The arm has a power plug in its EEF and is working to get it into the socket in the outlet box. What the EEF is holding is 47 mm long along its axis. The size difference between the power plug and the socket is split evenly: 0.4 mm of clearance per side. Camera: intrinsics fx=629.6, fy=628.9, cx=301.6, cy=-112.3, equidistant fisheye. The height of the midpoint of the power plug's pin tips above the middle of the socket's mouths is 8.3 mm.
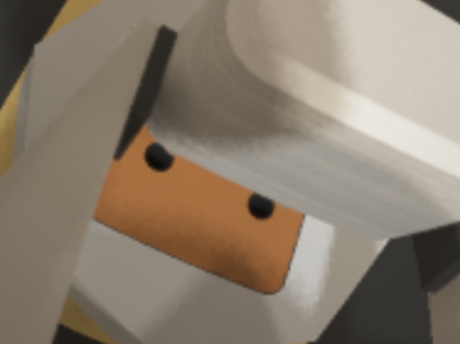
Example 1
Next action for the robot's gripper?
It's lined up and straight, so guide it straight in.
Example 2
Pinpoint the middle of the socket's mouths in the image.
[211, 182]
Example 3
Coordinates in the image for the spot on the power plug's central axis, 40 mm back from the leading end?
[387, 87]
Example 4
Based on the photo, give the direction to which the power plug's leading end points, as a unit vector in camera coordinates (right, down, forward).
[-0.48, 0.56, 0.67]
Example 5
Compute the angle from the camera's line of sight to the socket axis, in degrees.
24°
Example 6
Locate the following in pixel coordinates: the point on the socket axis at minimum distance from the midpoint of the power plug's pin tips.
[231, 172]
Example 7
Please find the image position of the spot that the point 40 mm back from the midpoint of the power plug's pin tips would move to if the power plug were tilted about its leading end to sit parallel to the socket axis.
[387, 86]
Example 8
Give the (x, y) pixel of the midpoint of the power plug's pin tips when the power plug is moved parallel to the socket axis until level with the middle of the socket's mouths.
[210, 180]
